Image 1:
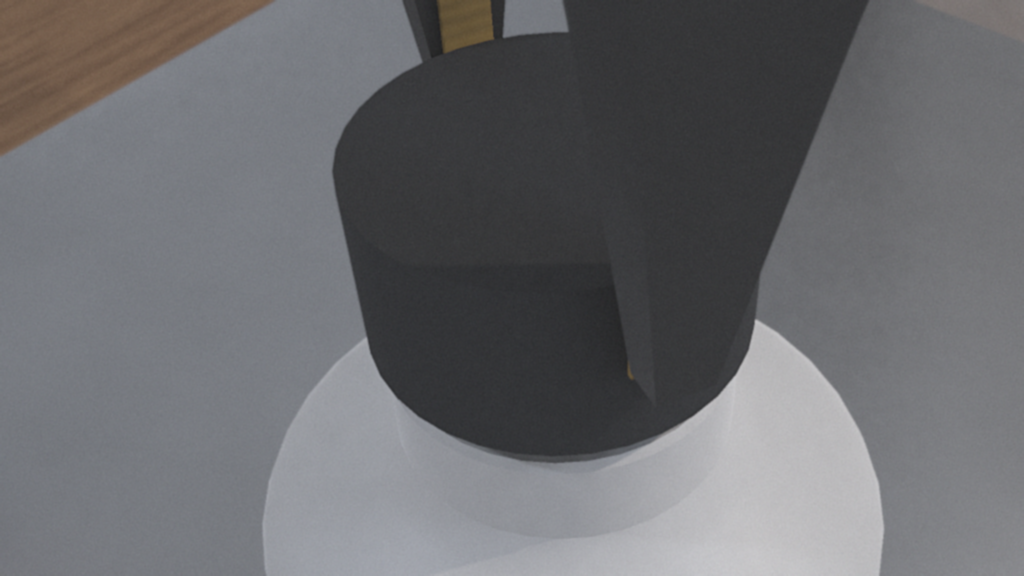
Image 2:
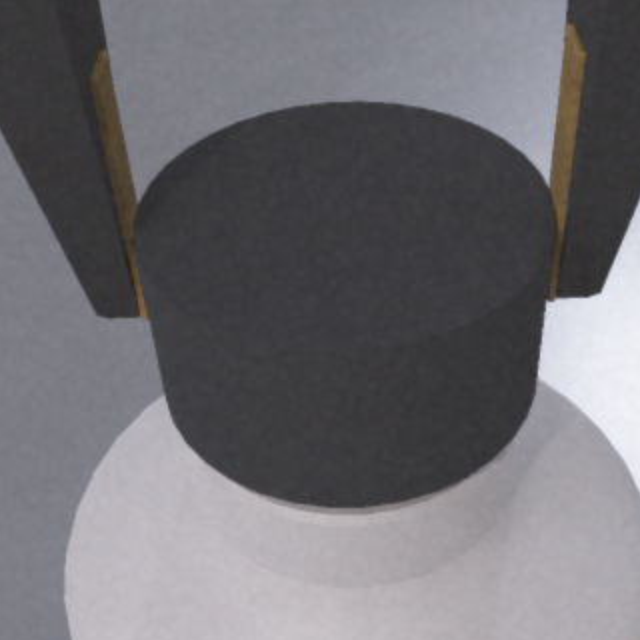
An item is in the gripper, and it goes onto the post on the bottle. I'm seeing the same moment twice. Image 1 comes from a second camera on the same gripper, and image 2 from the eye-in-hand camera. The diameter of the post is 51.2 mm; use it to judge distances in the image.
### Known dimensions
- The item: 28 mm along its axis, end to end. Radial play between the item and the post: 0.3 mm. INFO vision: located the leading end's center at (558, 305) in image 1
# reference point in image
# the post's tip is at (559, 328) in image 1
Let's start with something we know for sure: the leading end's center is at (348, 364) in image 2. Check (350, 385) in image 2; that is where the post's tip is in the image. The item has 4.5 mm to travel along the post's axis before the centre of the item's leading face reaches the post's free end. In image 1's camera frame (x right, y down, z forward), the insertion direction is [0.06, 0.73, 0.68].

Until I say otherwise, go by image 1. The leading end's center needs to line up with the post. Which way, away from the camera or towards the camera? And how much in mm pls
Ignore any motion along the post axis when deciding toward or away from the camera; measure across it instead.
0.0 mm
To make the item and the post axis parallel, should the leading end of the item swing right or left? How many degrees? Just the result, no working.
0 degrees
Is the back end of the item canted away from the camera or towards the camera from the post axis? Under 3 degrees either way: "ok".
ok
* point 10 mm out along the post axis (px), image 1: (557, 276)
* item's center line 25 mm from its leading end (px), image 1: (551, 162)
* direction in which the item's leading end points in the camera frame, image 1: [0.07, 0.73, 0.68]
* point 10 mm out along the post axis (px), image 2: (347, 336)
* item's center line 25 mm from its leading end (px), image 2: (342, 226)
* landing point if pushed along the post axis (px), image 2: (349, 385)
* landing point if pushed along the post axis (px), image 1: (559, 328)
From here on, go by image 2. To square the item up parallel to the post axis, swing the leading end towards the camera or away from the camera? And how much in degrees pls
0 degrees
